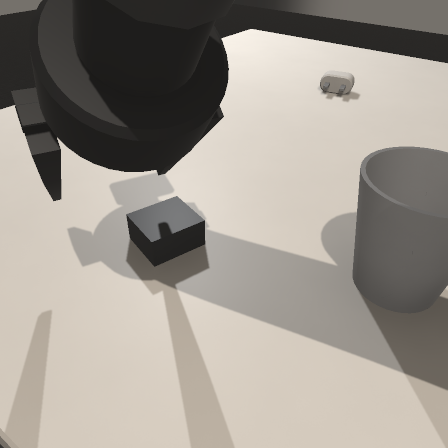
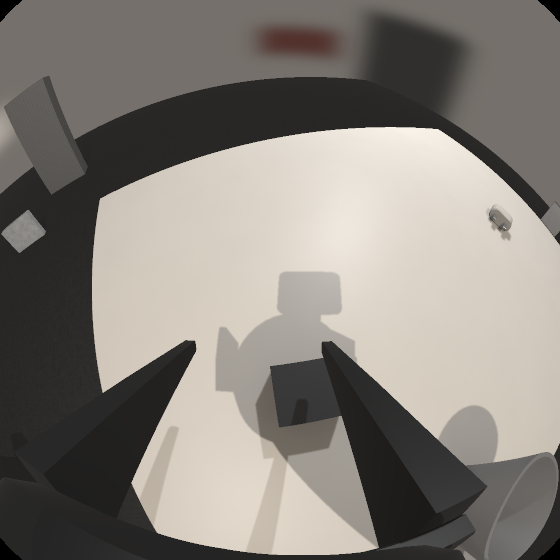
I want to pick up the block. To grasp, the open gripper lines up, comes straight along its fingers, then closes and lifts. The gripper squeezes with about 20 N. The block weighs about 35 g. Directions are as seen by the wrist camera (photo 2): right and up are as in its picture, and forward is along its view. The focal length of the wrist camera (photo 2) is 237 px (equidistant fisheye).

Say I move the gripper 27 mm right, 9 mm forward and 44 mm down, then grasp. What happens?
It's held firmly, and lifts cleanly.

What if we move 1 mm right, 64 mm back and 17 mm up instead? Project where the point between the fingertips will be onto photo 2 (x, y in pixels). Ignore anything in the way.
(236, 354)

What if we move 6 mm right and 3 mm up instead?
(267, 342)

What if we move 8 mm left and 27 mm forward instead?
(249, 335)

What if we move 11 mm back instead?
(255, 353)

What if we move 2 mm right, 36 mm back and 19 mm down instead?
(254, 413)

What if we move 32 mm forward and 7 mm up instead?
(261, 323)

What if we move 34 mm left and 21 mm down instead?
(200, 379)
